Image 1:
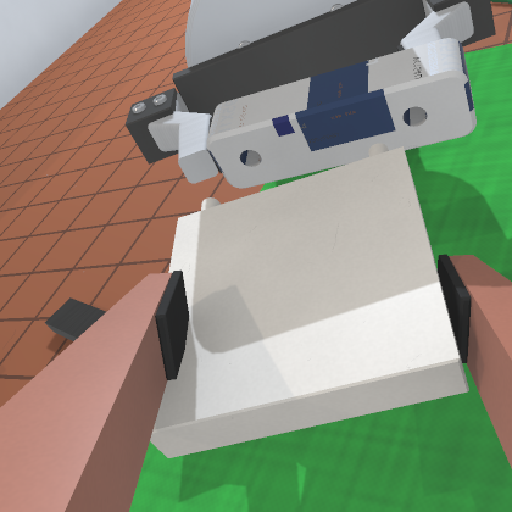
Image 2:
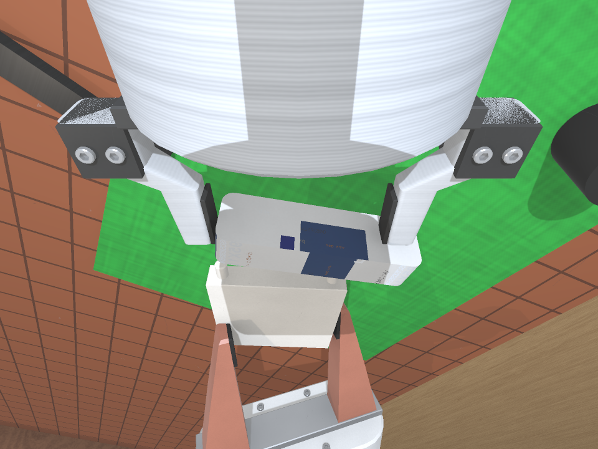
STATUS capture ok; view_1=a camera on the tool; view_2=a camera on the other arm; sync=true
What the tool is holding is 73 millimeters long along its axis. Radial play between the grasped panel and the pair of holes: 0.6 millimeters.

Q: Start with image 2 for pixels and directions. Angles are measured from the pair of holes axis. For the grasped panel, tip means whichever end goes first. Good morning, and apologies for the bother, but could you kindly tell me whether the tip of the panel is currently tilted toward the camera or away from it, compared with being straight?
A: Away

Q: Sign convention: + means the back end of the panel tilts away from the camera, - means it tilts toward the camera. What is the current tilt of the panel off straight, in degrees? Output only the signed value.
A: -2

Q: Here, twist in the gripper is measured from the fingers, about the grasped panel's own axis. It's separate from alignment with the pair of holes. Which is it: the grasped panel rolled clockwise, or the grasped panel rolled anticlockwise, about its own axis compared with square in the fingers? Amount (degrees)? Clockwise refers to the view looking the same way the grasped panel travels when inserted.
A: 17° anticlockwise

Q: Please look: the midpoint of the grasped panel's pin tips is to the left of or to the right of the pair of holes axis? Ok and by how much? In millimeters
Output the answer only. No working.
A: 9.5 mm left

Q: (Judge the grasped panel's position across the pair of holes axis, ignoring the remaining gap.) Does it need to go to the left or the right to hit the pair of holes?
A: right

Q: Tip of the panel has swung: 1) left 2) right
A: 1

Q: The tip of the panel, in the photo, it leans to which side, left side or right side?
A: left

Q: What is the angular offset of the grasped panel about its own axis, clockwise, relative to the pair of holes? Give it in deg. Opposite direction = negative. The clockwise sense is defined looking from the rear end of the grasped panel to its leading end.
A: 1

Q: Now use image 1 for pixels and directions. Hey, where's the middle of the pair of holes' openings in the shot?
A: [329, 138]

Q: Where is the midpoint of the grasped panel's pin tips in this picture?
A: [292, 177]

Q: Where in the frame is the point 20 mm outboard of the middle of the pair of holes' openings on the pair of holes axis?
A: [325, 188]

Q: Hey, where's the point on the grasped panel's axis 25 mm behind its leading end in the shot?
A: [294, 240]

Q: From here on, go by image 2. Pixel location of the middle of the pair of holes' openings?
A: [307, 253]

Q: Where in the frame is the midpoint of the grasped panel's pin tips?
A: [278, 266]

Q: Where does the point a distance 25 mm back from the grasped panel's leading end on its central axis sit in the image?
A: [277, 296]

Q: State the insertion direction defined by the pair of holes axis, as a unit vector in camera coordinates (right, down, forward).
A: [0.20, -0.60, -0.78]

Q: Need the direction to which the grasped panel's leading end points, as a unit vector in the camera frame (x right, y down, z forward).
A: [0.07, -0.66, -0.75]

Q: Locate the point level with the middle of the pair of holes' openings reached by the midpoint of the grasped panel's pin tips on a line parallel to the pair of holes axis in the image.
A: [283, 249]

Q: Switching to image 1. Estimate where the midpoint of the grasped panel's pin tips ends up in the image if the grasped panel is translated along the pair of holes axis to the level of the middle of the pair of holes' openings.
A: [296, 147]

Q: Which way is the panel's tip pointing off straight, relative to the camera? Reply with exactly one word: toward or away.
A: away

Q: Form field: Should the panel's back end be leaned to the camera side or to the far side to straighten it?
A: The back end should be leaned 7° to the far side.
